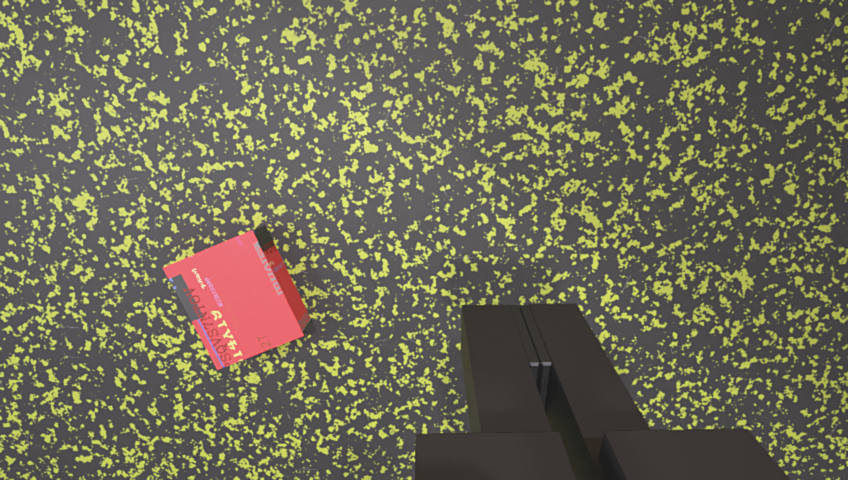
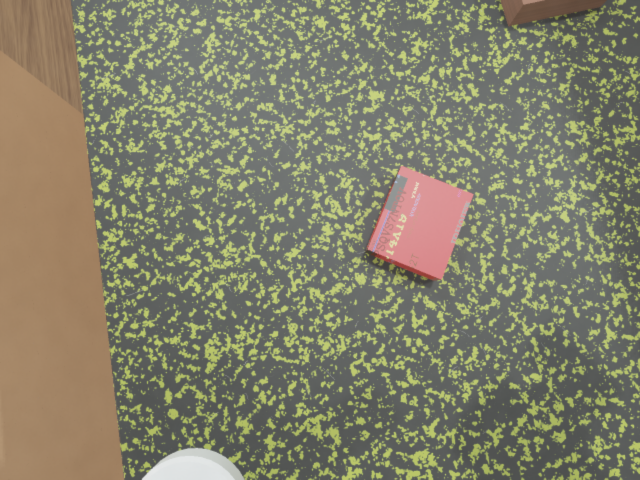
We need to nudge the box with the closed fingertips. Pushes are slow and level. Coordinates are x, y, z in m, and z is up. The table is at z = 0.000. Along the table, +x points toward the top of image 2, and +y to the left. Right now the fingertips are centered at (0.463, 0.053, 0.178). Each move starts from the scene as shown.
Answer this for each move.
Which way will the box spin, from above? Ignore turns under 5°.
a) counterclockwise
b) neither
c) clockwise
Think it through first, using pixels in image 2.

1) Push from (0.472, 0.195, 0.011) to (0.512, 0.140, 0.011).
Center of mass: (417, 224)
Path: (411, 297) to (477, 248)
Looking along the push, its line passes 0.045 m right of the center of mass.
Pushing on the right turns it counterclockwise.
Answer: a

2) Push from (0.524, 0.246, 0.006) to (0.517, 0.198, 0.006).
Center of mass: (417, 224)
Path: (348, 235) to (405, 243)
Looking along the push, its line passes 0.016 m right of the center of mass.
Pushing on the right turns it counterclockwise.
Answer: a

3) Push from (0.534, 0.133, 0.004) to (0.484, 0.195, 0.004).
Center of mass: (417, 224)
Path: (481, 223) to (409, 282)
Looking along the push, its line passes 0.033 m left of the center of mass.
Pushing on the left turns it clockwise.
Answer: c

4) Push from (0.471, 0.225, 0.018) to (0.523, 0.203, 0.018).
Center of mass: (417, 224)
Path: (376, 298) to (401, 234)
Looking along the push, its line passes 0.010 m left of the center of mass.
Pushing on the left turns it clockwise.
Answer: c

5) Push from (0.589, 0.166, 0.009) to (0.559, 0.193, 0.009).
Center of mass: (417, 224)
Path: (441, 159) to (410, 193)
Looking along the push, its line passes 0.021 m right of the center of mass.
Pushing on the right turns it counterclockwise.
Answer: a

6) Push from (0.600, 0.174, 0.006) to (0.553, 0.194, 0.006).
Center of mass: (417, 224)
Path: (430, 148) to (409, 201)
Looking along the push, its line passes 0.013 m right of the center of mass.
Pushing on the right turns it counterclockwise.
Answer: a

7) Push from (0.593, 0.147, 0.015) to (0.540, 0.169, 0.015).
Center of mass: (417, 224)
Path: (465, 153) to (441, 213)
Looking along the push, its line passes 0.015 m left of the center of mass.
Pushing on the left turns it clockwise.
Answer: c

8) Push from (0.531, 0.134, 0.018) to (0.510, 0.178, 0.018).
Center of mass: (417, 224)
Path: (486, 224) to (433, 249)
Looking along the push, its line passes 0.024 m left of the center of mass.
Pushing on the left turns it clockwise.
Answer: c
